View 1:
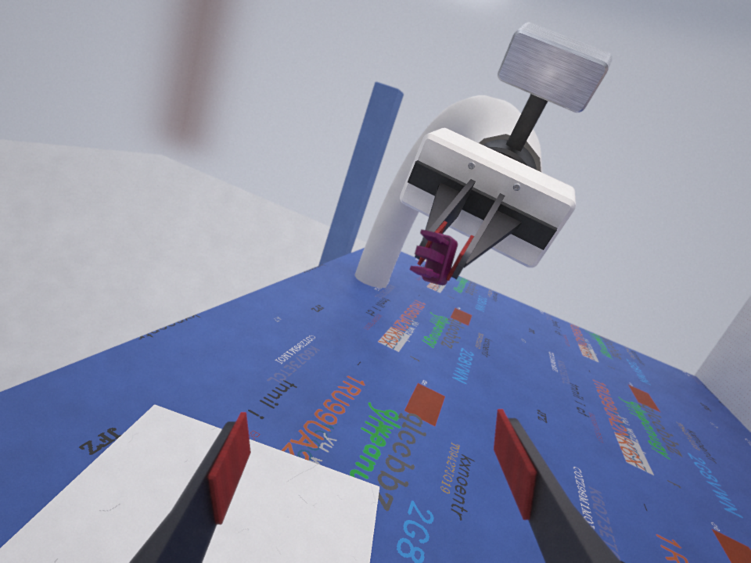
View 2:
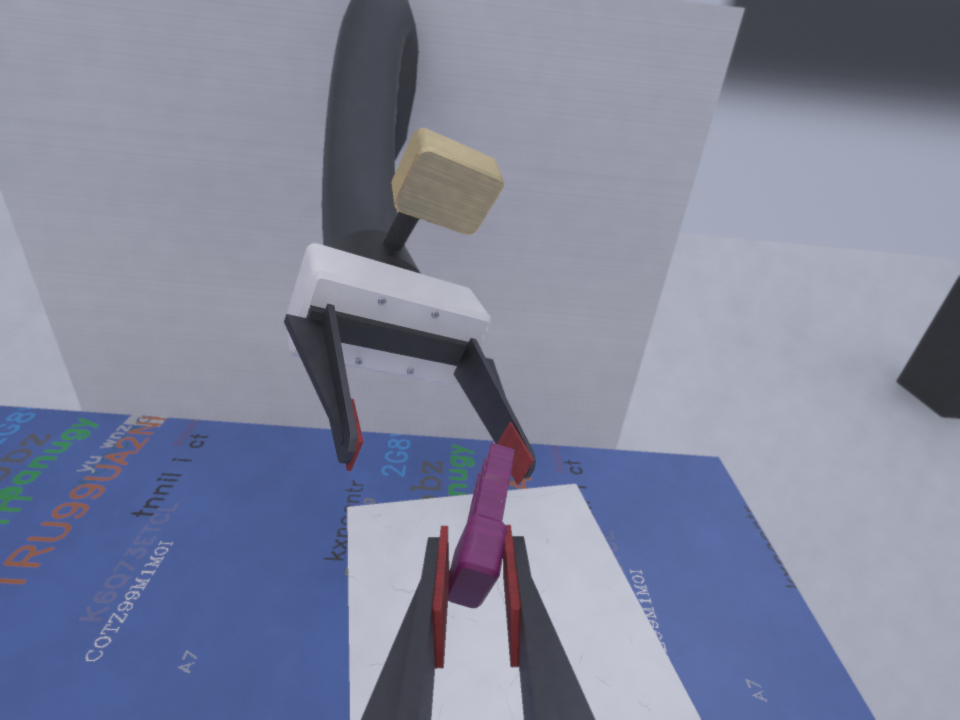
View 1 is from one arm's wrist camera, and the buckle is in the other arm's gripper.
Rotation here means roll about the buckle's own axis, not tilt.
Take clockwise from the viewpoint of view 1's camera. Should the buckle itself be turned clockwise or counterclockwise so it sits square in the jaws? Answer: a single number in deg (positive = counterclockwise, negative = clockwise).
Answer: -13
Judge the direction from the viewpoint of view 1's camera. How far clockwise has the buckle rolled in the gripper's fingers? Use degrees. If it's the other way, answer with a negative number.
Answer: -13
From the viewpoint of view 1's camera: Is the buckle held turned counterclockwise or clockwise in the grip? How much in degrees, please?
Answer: Counterclockwise, 13°
